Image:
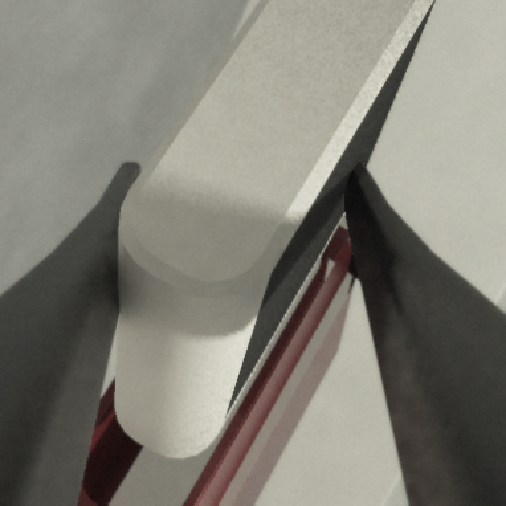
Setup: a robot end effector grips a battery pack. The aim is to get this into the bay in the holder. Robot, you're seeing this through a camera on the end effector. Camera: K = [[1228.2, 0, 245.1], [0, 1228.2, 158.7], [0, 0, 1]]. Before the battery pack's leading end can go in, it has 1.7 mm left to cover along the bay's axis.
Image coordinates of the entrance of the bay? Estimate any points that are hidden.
(212, 343)

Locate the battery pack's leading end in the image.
(242, 288)

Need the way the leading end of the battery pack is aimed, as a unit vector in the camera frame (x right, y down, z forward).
[-0.10, 0.46, 0.88]

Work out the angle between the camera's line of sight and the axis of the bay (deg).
21°

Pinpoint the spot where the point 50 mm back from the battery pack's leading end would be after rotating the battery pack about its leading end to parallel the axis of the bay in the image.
(251, 87)

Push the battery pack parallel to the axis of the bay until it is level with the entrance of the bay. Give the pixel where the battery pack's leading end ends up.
(242, 293)

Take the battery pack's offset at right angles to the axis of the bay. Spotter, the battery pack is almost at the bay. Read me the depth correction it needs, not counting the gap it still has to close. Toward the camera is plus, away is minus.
+7.3 mm

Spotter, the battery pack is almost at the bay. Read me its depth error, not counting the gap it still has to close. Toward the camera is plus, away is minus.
-7.3 mm

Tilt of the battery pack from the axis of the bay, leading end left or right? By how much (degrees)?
Left, 5°

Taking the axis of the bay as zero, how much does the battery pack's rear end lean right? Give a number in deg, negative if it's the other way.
5

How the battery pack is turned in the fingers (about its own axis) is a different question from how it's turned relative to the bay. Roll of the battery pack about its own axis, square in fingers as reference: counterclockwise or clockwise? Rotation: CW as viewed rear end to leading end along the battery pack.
Clockwise

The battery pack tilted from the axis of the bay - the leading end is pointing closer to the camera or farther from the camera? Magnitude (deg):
Farther, 2°

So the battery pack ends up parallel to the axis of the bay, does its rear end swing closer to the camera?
No
